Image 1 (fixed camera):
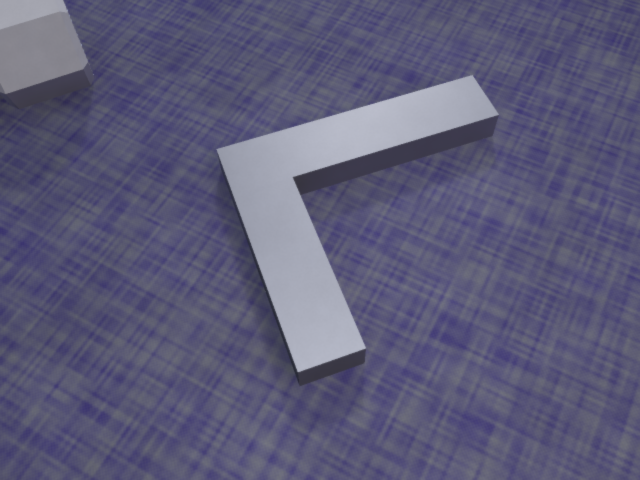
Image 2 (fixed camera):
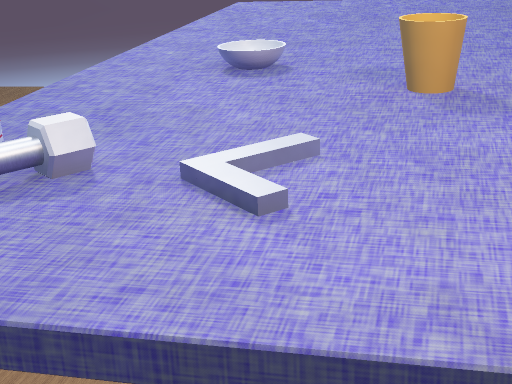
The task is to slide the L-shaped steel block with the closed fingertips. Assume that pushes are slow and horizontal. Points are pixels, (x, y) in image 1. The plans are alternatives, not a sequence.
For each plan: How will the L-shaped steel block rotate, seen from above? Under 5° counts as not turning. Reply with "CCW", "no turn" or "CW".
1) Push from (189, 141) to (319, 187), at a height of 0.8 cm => CCW
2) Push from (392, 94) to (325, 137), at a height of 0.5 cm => no turn
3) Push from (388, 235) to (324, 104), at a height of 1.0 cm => CCW
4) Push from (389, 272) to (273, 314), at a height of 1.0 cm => CW
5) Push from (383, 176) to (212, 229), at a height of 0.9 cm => no turn
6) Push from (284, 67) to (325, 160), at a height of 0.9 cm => no turn
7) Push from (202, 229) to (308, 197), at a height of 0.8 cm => no turn
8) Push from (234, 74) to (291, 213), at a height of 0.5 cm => CCW
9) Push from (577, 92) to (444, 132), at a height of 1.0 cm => no turn
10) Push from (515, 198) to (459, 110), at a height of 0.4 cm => CCW
